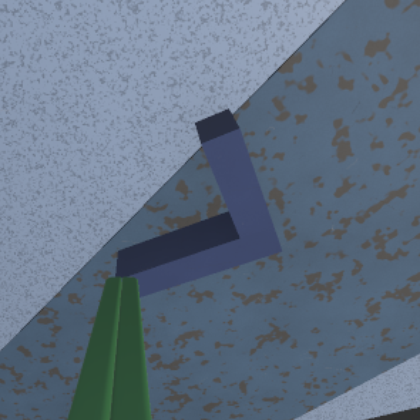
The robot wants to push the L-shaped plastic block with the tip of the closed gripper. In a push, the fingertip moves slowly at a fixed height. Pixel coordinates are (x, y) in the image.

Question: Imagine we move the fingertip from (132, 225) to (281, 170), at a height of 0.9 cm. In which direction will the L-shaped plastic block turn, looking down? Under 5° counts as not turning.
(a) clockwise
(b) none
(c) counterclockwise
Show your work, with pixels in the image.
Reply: In the image, it goes mostly right.
The center of mass is at (208, 223).
The push's line passes above the center of mass.
Pushing right, above the center of mass, turns it clockwise.
Answer: a
